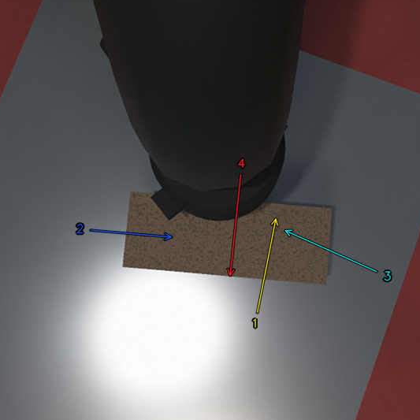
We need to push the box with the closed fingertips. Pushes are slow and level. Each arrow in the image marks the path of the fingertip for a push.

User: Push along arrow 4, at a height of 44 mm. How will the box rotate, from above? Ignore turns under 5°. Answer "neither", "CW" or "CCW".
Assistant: CW
